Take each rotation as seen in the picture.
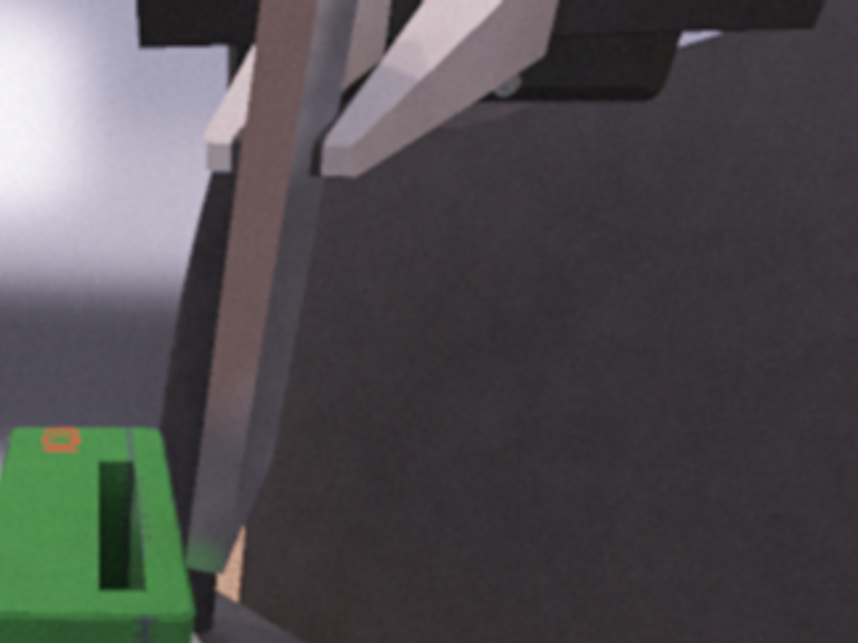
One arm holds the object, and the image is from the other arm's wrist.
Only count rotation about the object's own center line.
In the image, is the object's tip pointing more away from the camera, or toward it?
Away
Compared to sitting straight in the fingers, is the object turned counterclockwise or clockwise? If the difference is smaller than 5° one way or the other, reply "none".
Counterclockwise
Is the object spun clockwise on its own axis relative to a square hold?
No
